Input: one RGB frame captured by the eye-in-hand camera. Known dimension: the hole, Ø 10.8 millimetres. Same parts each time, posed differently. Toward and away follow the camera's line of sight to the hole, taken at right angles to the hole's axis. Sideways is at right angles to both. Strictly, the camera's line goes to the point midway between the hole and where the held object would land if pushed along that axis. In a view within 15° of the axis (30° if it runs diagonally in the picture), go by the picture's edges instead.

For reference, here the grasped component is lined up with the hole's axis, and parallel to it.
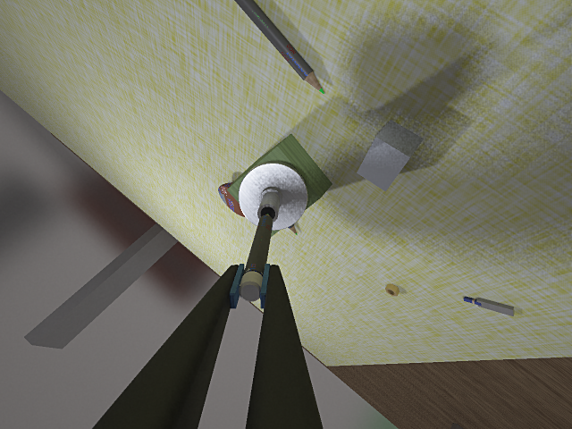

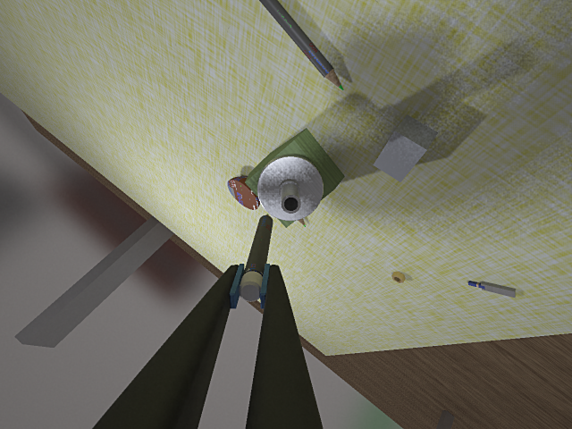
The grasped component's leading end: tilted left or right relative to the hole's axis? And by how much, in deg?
2° right
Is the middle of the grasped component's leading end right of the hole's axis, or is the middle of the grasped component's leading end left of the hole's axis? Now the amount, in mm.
17.1 mm left
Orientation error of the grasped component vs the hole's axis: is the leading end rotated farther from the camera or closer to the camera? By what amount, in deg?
1° farther
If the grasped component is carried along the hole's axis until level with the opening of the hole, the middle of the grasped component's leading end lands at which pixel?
[268, 208]
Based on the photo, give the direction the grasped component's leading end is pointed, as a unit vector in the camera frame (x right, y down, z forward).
[0.01, -0.29, 0.96]
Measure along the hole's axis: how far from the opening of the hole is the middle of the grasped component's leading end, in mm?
Unclear at this size: about 3 to 28 mm. A closer look would help.

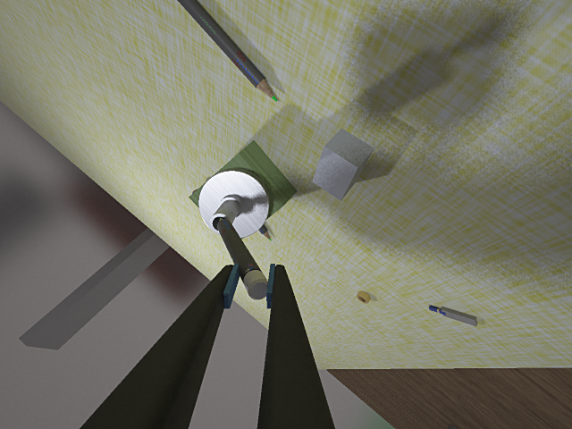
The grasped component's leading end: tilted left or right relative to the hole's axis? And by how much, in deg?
21° left
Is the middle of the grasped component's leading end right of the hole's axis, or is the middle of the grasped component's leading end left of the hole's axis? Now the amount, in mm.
0.6 mm right
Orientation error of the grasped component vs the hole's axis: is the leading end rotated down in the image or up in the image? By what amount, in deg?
1° down
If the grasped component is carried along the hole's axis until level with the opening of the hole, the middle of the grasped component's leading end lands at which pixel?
[220, 218]
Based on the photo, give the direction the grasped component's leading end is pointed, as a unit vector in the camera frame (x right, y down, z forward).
[-0.35, -0.25, 0.90]
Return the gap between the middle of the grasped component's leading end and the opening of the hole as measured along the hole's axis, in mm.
0.3

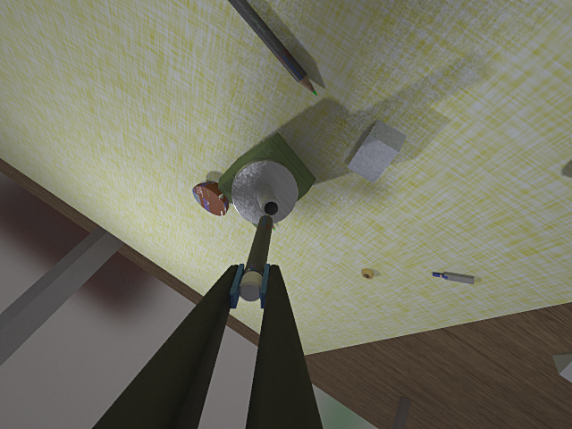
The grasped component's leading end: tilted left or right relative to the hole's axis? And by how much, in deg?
10° right
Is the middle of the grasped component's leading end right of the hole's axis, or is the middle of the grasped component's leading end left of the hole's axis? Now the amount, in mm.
3.9 mm left
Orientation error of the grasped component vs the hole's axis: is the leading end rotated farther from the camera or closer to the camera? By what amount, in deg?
4° farther
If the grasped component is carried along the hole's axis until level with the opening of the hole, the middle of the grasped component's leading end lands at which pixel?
[265, 208]
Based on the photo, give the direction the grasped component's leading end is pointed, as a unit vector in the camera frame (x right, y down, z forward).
[0.01, -0.29, 0.96]
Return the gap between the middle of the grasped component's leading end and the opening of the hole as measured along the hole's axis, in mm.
14.3

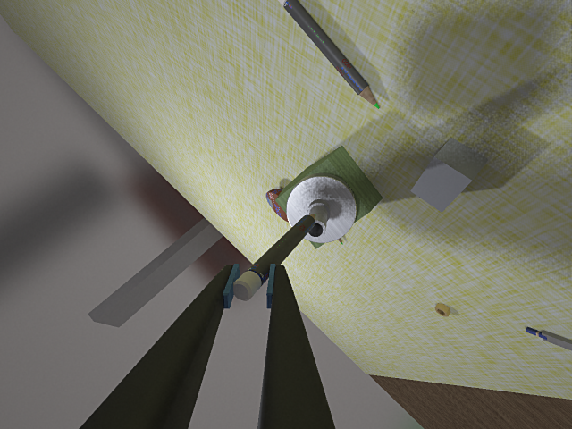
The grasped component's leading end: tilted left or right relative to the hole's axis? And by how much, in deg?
13° right
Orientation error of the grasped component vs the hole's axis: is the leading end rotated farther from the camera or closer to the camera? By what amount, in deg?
3° closer
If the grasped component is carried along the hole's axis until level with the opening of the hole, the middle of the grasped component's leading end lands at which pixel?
[315, 213]
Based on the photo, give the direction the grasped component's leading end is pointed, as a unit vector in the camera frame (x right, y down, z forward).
[0.37, -0.29, 0.88]
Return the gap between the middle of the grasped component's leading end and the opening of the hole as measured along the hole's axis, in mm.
2.4

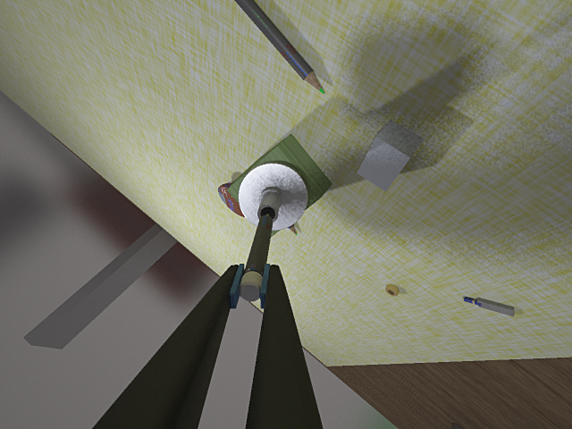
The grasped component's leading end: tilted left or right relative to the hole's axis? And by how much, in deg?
0°
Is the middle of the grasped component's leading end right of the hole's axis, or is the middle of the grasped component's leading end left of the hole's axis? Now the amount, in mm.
0.0 mm
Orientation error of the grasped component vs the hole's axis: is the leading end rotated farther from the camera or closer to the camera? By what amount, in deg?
0°
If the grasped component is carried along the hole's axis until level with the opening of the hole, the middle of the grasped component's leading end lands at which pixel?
[267, 214]
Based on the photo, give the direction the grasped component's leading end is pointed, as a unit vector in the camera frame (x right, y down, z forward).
[0.01, -0.29, 0.96]
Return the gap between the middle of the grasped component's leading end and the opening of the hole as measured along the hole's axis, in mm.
0.6

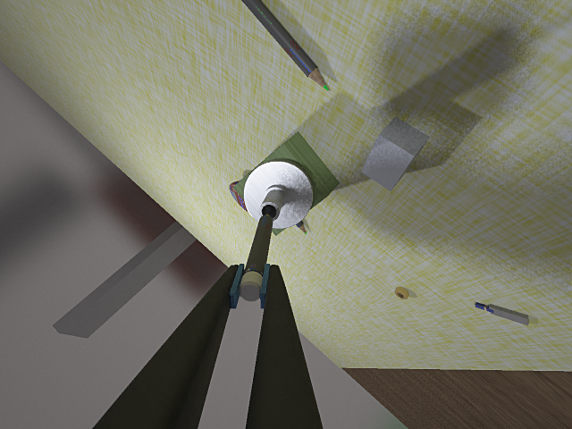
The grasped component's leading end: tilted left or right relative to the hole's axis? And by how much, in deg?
3° left
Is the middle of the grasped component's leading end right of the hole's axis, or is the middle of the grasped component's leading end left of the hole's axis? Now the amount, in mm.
0.2 mm left
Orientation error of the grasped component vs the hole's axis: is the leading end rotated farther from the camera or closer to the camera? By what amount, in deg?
2° farther
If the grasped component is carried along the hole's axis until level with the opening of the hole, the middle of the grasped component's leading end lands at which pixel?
[267, 214]
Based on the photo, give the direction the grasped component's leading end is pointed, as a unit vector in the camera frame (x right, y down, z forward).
[0.01, -0.29, 0.96]
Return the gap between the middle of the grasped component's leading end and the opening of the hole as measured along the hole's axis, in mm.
0.2

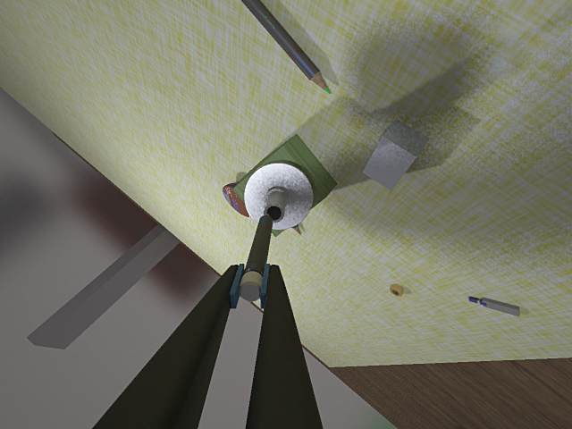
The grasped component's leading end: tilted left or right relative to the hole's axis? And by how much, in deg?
0°
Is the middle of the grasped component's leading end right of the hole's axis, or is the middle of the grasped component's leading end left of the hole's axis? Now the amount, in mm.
4.2 mm left
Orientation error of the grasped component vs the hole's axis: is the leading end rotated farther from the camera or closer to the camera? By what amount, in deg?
0°
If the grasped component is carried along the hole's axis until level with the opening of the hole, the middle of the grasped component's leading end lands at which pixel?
[267, 213]
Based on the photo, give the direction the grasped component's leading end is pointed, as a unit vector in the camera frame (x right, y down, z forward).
[0.01, -0.29, 0.96]
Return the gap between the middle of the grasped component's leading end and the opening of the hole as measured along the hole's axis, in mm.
2.2
